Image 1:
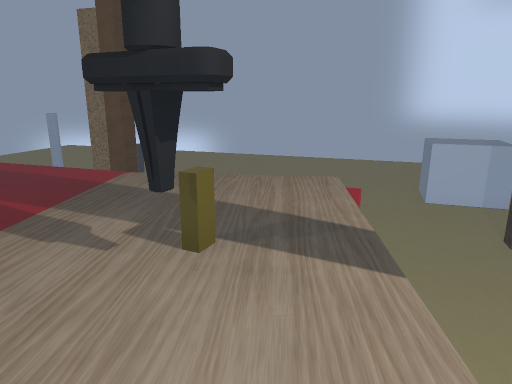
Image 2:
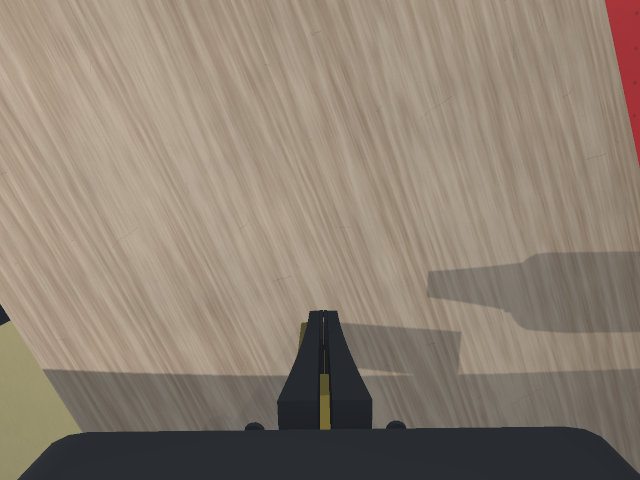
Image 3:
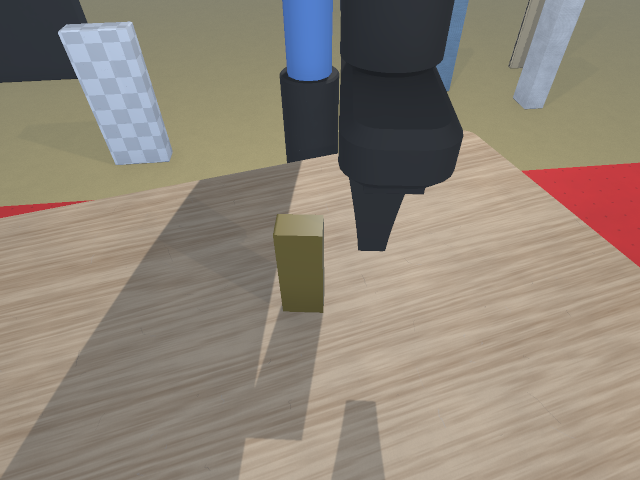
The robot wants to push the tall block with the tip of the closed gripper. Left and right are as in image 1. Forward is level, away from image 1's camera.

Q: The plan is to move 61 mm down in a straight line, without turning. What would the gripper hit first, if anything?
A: Nothing
